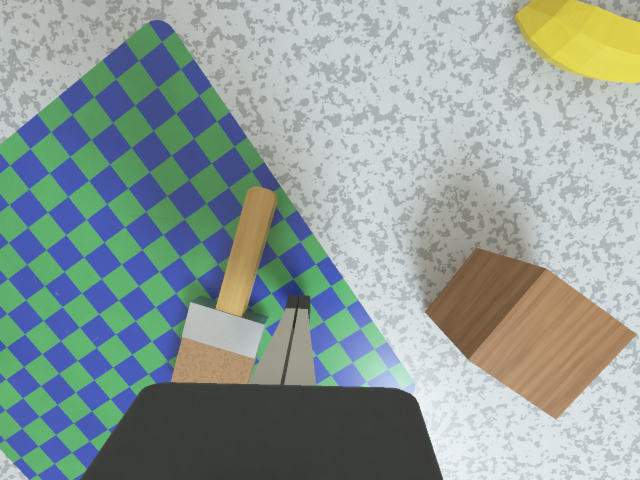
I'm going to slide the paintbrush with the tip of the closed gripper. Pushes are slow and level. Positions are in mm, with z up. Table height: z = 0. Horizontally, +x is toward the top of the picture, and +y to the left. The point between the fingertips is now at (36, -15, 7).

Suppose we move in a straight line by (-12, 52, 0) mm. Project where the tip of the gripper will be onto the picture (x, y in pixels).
(224, 318)

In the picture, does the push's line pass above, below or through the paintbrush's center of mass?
Through it

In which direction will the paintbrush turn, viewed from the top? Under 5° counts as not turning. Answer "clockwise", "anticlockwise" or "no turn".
no turn

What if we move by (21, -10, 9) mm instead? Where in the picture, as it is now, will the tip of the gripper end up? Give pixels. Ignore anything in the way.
(313, 277)
